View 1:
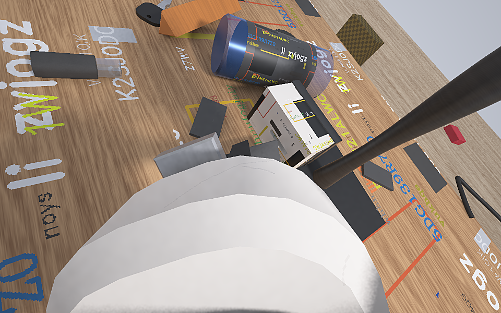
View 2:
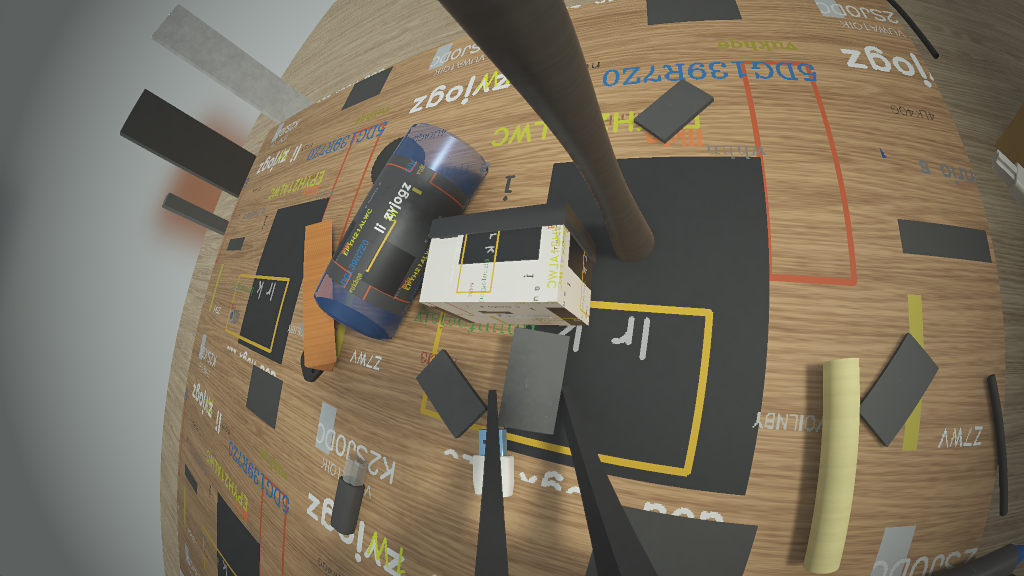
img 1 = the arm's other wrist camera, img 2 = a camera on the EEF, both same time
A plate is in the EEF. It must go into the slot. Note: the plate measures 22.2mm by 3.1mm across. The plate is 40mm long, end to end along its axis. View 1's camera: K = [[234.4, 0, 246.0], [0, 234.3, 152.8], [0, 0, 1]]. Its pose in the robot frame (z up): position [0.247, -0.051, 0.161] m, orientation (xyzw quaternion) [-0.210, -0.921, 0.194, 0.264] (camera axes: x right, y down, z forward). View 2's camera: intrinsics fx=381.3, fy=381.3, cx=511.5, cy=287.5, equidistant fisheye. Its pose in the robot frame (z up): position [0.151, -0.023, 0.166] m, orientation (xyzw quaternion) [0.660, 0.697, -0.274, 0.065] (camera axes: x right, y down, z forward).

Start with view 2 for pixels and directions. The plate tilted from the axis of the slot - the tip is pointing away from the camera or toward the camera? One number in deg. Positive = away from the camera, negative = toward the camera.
-3
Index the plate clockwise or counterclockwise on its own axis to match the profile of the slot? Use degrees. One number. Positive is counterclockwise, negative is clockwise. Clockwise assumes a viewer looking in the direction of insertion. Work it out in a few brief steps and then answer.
Across its tip, its midline runs from (514, 326) to (569, 336)
Matched to the slot, that would run from (517, 329) to (568, 334)
So it's rolled about 30° clockwise
Final answer: +30
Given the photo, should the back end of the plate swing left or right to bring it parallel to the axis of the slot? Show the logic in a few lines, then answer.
Tip at (542, 331)
30 mm back along its center line: (529, 405)
If it were straight, that would be at (533, 406)
The difference has a component of 4.5 px left
At about 2.56 px/mm, that's 4.5 / 2.56 = 1.8 mm
Its back end leans asin(1.8 / 30) = 3° that way, so its tip points right
Final answer: right
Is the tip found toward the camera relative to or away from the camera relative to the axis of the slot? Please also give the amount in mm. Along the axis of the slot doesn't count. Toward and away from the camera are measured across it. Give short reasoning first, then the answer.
View 2: tip at (542, 331), slot at (523, 316)
View 1: tip at (278, 154), slot at (278, 142)
Let g be the gap along the axis, d the offset away from view 2's camera, and s the offset to the right in view 2
s ≈ 8.4 mm
In view 2 it looks 5.3 mm out along the axis: 0.98 g + 0.2 d - 0.01 s = 5.3
In view 1 it looks 3.2 mm out along the axis: 0.73 g + 0.67 d + 0.09 s = 3.2
Solving: g = 6.1 mm, d = -3.0 mm
Final answer: toward, 3.0 mm
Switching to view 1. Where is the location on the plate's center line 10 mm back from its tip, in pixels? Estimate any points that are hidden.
(268, 157)
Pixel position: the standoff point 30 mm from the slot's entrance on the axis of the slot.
(249, 152)
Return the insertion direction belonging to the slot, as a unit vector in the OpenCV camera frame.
[0.77, -0.28, 0.57]
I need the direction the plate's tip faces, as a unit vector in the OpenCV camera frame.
[0.81, -0.23, 0.54]
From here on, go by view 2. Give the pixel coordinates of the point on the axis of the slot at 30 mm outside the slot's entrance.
(514, 388)
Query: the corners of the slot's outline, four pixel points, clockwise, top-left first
(496, 314), (547, 315), (551, 317), (500, 317)
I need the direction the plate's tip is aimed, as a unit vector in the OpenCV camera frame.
[0.18, -0.96, 0.22]
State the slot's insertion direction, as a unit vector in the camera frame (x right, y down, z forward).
[0.12, -0.96, 0.27]
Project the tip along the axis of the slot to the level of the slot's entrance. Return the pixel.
(543, 316)
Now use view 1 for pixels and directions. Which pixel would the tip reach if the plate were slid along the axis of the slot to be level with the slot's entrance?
(283, 151)
